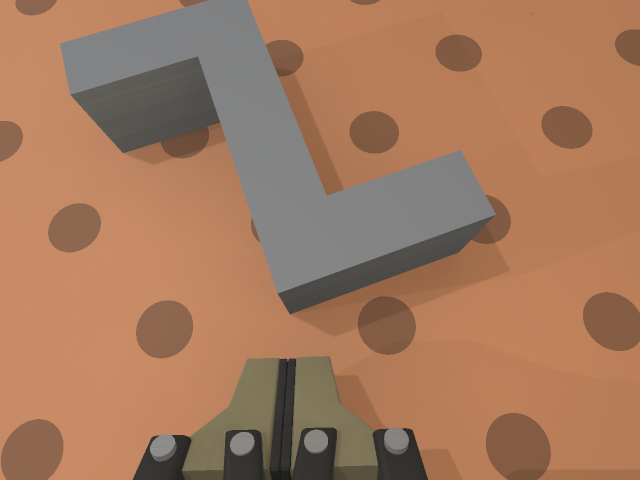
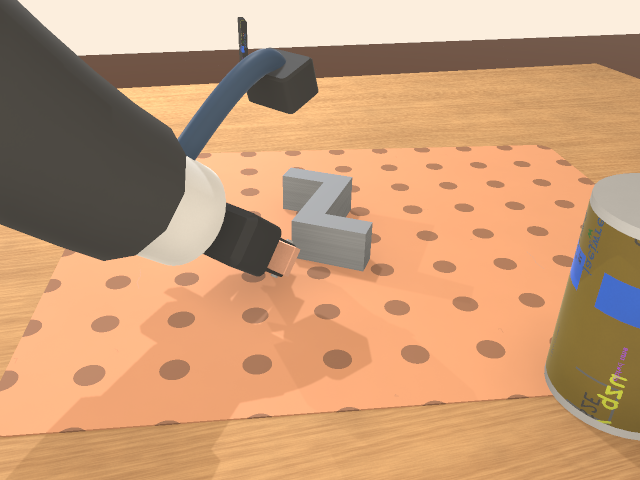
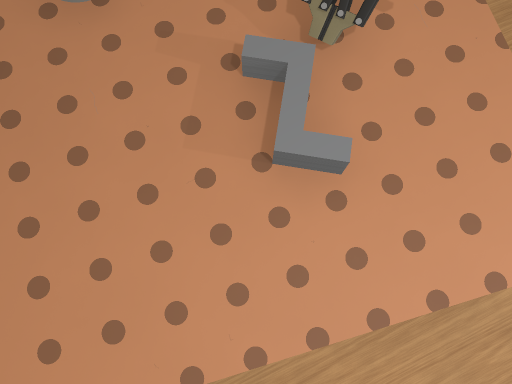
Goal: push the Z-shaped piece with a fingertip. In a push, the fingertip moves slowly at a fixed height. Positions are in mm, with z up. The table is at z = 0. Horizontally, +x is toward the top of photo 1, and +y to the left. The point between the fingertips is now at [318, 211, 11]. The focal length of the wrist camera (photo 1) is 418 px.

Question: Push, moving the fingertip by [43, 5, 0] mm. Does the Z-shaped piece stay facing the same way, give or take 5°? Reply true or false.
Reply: true
